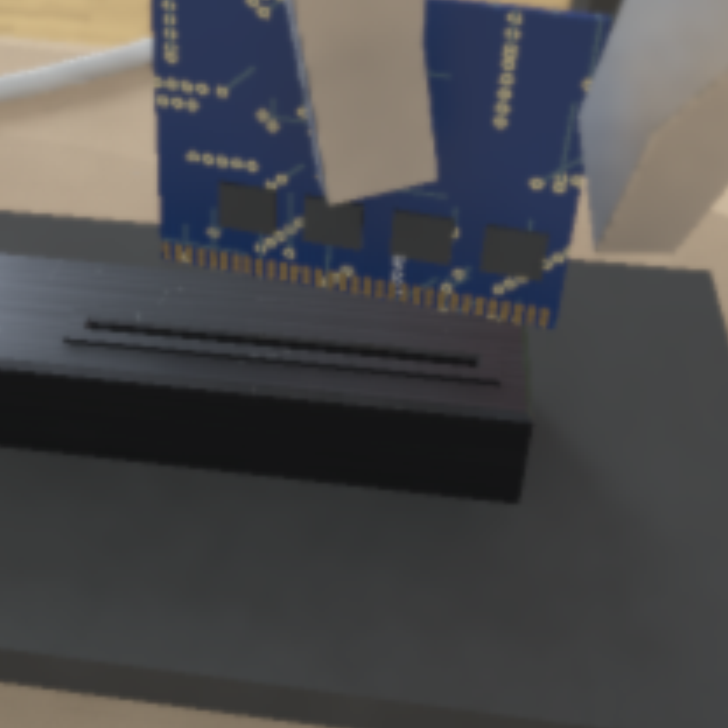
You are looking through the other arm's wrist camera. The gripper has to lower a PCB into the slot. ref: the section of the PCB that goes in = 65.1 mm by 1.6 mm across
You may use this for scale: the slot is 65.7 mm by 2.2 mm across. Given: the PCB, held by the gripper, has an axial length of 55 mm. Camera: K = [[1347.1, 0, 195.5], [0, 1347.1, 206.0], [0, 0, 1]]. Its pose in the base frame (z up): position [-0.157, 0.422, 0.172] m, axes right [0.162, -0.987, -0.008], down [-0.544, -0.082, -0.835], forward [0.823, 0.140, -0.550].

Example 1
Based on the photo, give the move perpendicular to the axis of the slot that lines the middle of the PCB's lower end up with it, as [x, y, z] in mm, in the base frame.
[-1.0, 11.5, 0.0]

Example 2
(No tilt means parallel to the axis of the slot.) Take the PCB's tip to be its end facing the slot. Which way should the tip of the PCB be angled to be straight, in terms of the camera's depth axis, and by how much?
Toward the camera, 2.9°

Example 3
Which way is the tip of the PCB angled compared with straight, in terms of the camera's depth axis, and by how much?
Away from the camera, 2.9°

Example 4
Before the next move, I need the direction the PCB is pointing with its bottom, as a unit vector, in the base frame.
[0.05, 0.00, -1.00]

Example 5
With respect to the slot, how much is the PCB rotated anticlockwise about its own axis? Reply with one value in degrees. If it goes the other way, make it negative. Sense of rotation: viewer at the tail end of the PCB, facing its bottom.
-7.9

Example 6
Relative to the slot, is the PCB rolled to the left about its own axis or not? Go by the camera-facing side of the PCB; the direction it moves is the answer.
Yes

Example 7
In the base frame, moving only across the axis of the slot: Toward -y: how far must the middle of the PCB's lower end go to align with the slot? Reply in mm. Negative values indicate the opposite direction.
-11.5

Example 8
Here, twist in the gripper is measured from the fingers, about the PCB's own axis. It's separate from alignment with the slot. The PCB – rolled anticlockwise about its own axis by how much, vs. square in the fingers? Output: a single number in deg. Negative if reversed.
-23.5

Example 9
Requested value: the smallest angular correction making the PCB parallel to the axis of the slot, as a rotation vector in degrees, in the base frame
[0, 3, 0]

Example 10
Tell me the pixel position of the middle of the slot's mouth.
(279, 341)

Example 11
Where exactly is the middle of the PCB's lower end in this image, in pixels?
(351, 290)

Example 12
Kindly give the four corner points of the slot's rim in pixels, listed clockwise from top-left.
(94, 319), (473, 355), (474, 364), (91, 327)

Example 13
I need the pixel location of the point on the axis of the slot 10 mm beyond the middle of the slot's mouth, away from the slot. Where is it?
(281, 293)

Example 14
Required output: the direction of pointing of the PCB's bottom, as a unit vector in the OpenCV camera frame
[0.02, 0.81, 0.59]

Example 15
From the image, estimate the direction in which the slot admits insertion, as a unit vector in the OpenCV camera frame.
[0.01, 0.84, 0.55]

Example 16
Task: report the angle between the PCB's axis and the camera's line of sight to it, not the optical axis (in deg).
50.4°

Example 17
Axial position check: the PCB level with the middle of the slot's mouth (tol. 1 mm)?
No

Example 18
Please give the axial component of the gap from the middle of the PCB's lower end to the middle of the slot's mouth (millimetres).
11.2 mm

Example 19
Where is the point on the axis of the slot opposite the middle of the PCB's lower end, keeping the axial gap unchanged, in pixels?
(281, 288)

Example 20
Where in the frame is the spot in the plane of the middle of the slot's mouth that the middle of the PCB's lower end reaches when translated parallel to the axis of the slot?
(348, 344)

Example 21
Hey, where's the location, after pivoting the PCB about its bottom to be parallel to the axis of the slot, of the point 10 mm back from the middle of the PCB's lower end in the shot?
(355, 240)
